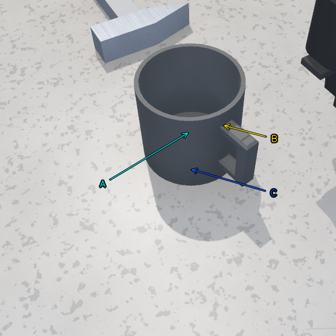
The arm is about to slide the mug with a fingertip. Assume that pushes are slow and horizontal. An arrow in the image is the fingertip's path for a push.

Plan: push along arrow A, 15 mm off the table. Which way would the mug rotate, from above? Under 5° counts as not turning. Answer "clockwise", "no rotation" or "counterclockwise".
clockwise
